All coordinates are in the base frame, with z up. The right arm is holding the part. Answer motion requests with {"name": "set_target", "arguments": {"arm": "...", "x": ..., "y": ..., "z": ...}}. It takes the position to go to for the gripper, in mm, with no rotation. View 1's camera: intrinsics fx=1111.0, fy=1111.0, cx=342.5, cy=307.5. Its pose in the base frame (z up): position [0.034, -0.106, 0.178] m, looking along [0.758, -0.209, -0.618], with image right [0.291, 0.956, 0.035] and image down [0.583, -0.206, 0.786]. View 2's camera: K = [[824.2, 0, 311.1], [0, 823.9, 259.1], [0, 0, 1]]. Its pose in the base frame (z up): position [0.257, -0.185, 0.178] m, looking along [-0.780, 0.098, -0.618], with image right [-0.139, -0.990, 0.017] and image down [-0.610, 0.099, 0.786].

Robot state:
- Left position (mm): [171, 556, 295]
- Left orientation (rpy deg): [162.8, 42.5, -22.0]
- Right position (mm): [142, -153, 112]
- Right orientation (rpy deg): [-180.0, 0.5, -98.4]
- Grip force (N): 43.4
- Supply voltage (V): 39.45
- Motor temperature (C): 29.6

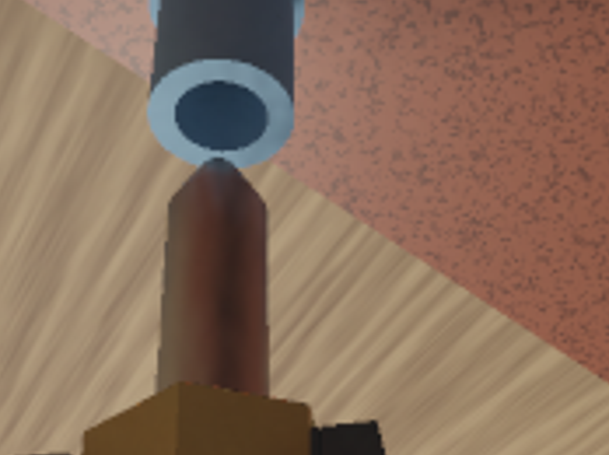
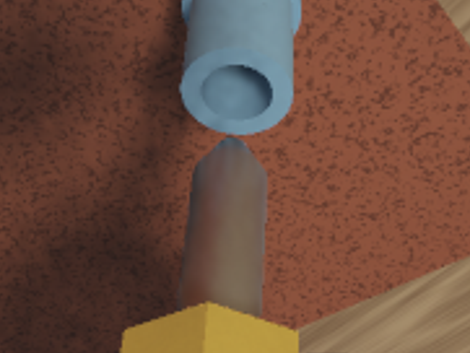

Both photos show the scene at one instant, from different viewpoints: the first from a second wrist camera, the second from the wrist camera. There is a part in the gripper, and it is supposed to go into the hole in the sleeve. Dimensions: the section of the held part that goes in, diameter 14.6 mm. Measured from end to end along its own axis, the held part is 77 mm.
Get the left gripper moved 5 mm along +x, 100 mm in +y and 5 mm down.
{"name": "set_target", "arguments": {"arm": "left", "x": 176, "y": 656, "z": 290}}
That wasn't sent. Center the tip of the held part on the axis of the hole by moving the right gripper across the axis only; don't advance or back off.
{"name": "set_target", "arguments": {"arm": "right", "x": 144, "y": -154, "z": 112}}
